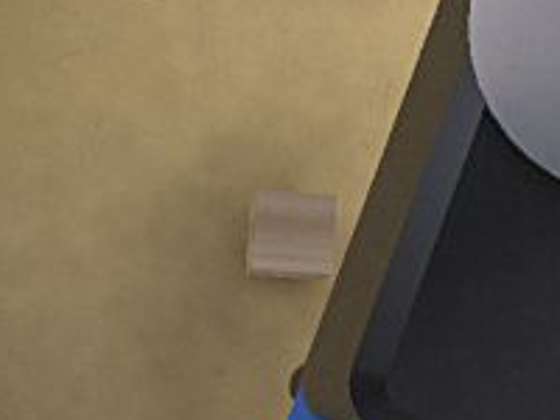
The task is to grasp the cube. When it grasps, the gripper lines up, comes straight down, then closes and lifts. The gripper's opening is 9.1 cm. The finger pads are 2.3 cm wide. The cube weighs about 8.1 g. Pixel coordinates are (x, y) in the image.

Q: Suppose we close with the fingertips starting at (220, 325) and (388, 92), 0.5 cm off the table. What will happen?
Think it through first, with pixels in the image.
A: Way in: clear.
The fingers overlap it by 1.9 cm from their tips.
Width at the pads: 3.1 cm
Once gripped, the pads press on it about 5° from head-on.
Weight: about 8.1 g
Center of mass: (290, 235), 0.1 cm horizontally from the middle of where it's gripped
The pads can hold that.
Answer: It's held firmly, and lifts cleanly.
